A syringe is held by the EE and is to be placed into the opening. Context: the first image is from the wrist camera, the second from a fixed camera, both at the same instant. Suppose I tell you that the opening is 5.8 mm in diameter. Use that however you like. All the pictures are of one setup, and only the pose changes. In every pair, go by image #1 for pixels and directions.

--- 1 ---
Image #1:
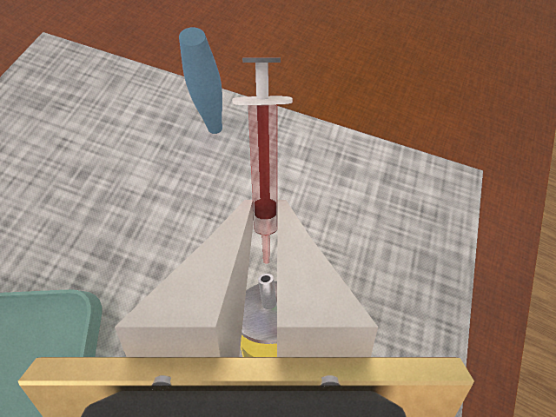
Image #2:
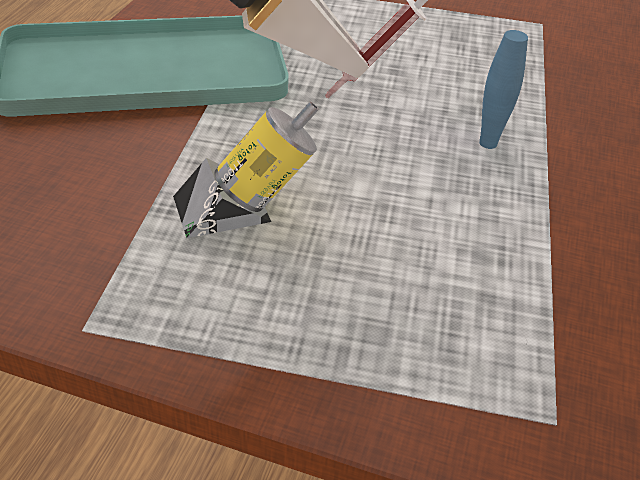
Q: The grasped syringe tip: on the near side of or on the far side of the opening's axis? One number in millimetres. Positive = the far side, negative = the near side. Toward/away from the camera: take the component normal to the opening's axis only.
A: 1.6

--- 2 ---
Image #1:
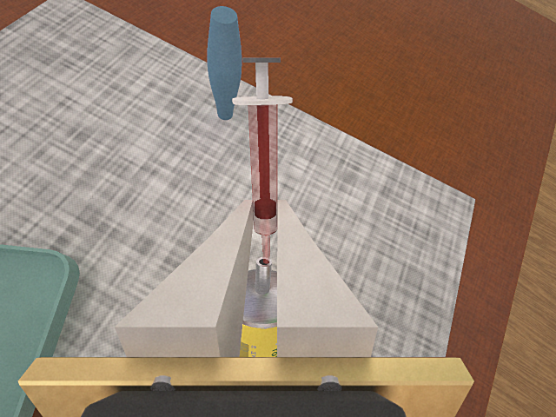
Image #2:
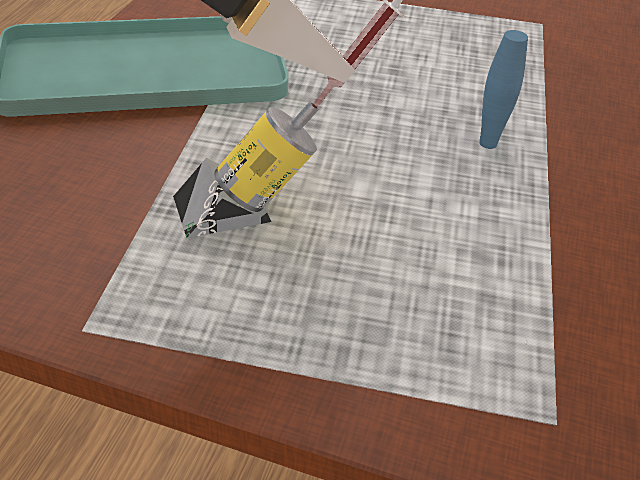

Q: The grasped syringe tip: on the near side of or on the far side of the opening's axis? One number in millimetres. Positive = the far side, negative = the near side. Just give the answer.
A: -0.1

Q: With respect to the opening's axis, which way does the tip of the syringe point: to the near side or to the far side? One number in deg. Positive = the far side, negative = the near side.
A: 2

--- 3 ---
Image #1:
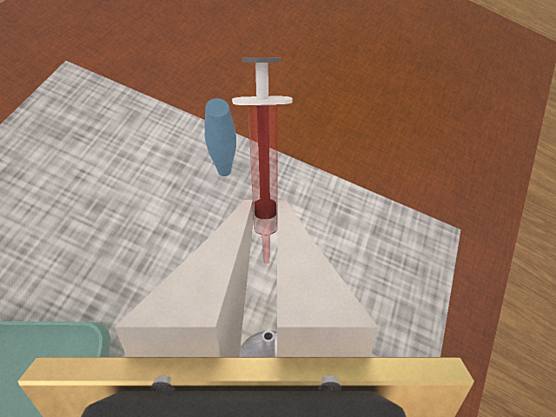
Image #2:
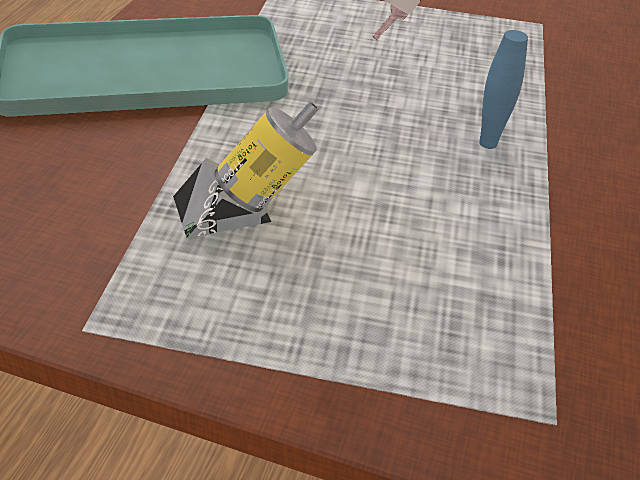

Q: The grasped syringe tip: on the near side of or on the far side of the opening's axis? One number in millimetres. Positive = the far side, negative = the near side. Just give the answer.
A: 0.0

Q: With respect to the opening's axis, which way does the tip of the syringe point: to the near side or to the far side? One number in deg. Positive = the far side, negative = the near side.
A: 0
